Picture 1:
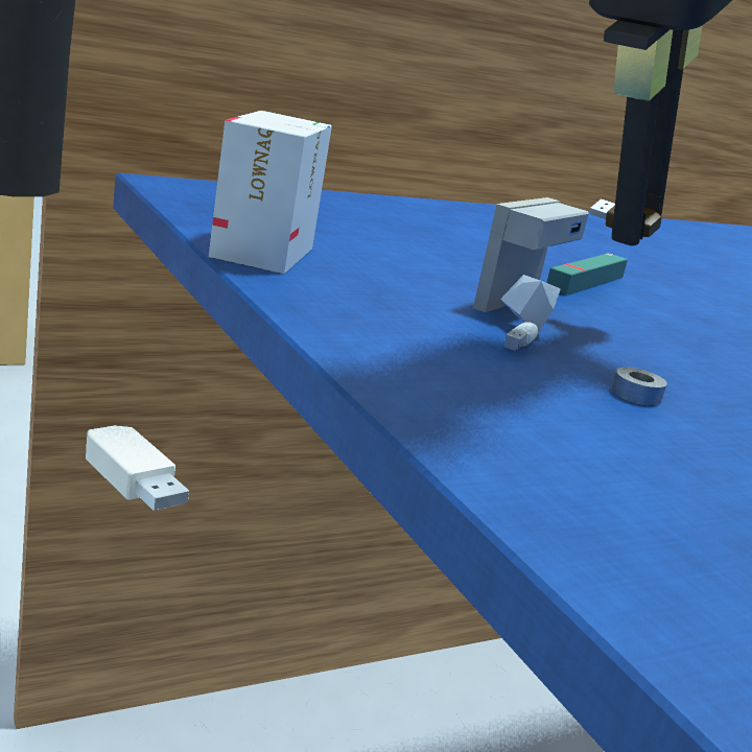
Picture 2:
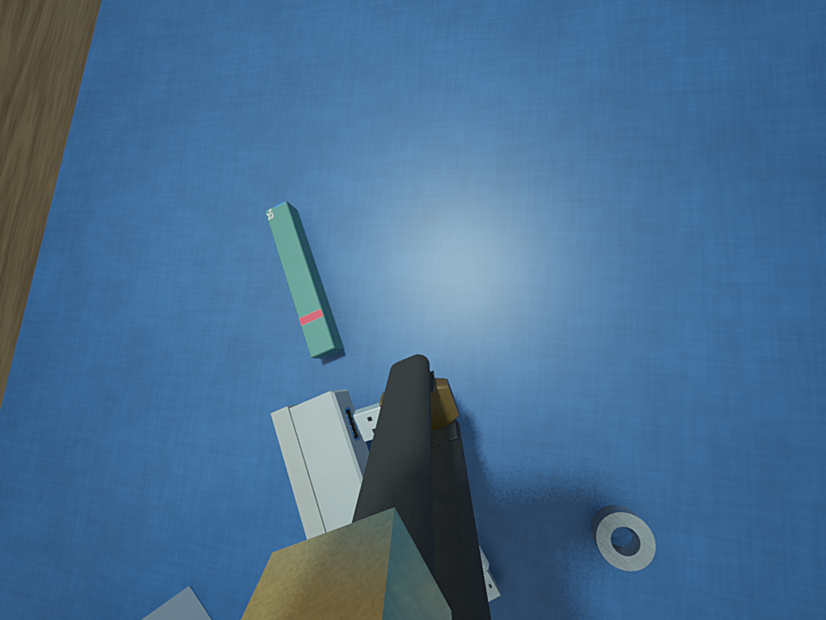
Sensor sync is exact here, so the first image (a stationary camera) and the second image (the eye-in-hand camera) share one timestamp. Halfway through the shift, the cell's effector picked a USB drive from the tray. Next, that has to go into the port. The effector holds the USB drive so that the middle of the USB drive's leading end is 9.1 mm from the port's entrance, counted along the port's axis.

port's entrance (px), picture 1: (575, 228)
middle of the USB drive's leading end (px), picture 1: (595, 206)
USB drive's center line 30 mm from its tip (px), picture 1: (641, 222)
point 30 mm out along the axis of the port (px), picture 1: (622, 242)
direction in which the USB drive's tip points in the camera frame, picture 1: [-0.75, -0.39, 0.53]
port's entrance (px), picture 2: (352, 423)
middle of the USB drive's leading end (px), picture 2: (359, 425)
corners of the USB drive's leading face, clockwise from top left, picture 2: (355, 409), (366, 435), (364, 442), (352, 415)
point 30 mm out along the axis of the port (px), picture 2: (414, 398)
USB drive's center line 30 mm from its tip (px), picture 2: (431, 403)
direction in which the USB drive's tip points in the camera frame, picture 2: [-0.94, 0.32, 0.12]
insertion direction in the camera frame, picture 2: [-0.91, 0.40, 0.13]
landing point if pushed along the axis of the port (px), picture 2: (339, 434)
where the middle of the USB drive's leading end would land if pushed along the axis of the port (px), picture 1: (581, 202)

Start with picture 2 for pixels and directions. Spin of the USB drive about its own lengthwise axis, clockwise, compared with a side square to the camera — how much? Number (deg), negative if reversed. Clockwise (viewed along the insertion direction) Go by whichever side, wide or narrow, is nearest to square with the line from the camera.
-26

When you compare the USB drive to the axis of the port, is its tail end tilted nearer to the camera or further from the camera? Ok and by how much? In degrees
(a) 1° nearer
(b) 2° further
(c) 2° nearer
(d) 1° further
b

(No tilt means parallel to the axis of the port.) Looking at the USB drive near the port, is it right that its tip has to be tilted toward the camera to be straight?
No

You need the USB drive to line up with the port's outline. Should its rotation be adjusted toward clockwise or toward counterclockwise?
It should be adjusted toward clockwise.

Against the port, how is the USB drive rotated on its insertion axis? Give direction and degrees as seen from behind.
Anticlockwise 24°

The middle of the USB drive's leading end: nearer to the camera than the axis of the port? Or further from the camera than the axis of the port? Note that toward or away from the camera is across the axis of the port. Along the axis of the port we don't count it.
nearer

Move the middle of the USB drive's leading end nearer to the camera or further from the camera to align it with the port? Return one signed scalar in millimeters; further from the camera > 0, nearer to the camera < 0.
15.6

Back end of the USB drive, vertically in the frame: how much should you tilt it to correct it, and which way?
5°, up

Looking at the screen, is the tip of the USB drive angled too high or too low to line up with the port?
Too high

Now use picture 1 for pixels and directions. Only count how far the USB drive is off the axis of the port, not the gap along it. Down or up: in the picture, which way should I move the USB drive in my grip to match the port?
down

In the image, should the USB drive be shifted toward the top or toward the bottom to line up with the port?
Toward the bottom
